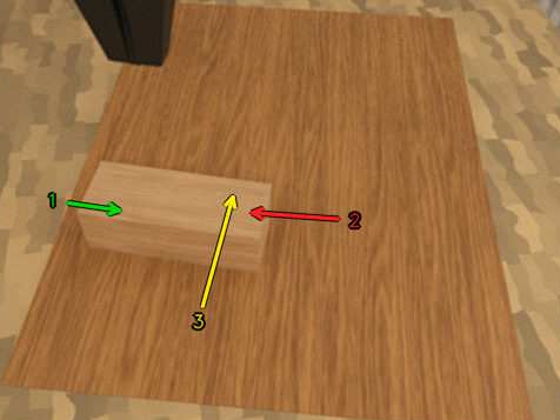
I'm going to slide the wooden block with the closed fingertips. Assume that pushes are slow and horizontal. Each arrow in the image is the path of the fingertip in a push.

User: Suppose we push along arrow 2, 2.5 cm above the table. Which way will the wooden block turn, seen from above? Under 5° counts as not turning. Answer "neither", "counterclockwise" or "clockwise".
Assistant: neither
